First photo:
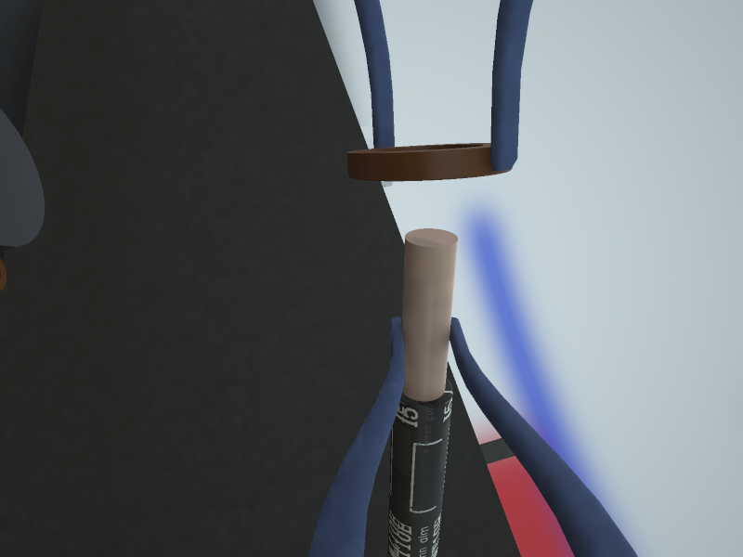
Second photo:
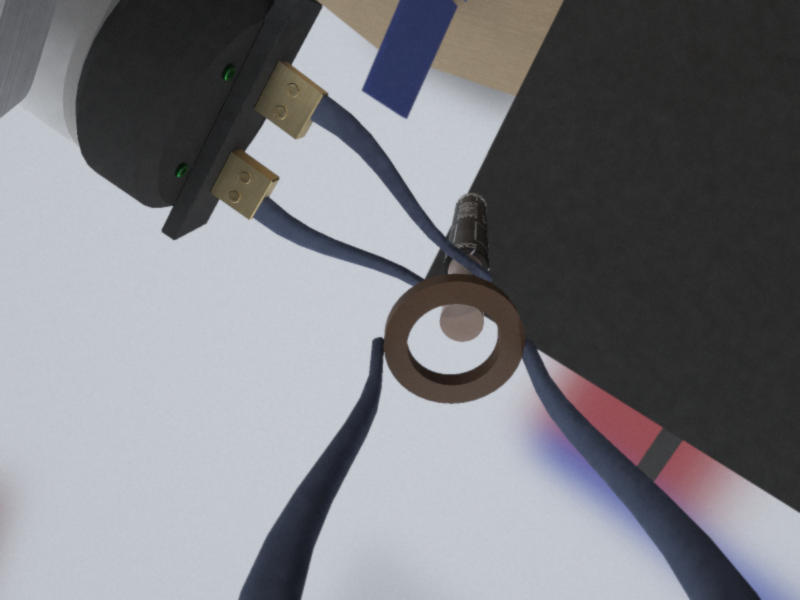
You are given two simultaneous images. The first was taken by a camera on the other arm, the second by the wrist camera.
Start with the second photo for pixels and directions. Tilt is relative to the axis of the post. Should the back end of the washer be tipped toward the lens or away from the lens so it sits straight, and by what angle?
Toward the lens, 2°

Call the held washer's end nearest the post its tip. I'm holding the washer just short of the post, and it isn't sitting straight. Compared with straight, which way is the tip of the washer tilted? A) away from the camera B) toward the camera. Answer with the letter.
B

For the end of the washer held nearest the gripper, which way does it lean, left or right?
right

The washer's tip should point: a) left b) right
b

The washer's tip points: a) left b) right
a

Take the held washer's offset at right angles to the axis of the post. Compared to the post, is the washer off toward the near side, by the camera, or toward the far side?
Toward the near side, 4 mm.

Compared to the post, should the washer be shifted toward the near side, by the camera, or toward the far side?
Toward the far side, 4 mm.

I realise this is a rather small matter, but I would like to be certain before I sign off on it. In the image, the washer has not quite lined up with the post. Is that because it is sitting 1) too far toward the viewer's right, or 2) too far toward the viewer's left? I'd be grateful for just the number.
2

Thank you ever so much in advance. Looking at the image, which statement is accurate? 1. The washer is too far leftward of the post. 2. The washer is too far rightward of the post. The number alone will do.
1
